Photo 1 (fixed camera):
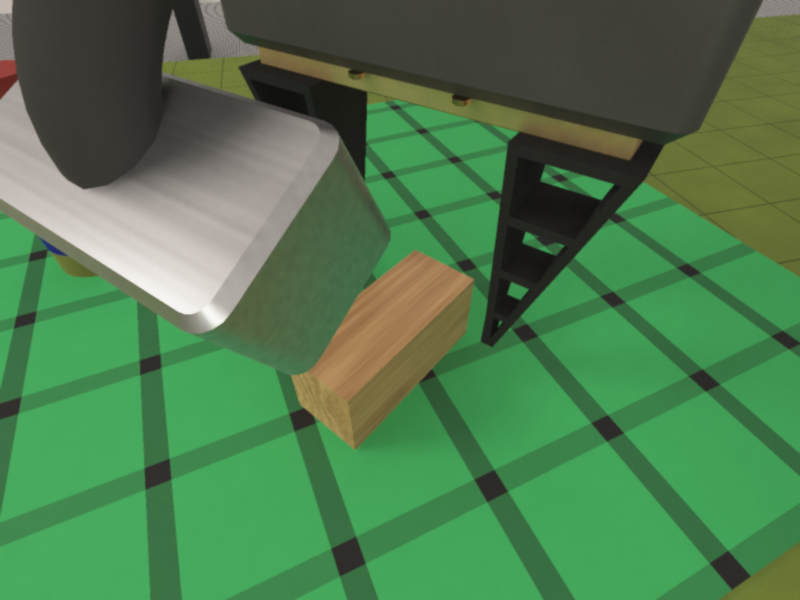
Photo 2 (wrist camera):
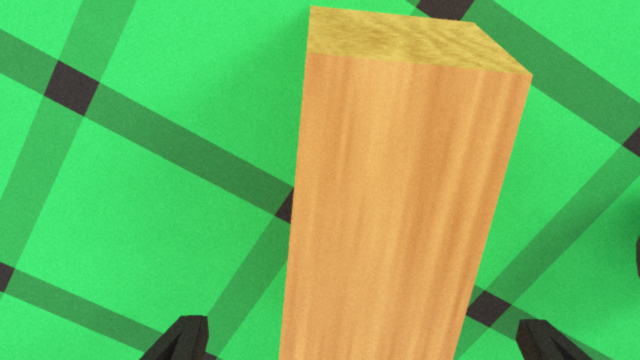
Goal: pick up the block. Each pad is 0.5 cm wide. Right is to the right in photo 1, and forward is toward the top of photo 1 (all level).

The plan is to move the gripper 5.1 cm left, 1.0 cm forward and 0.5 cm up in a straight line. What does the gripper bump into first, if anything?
The block
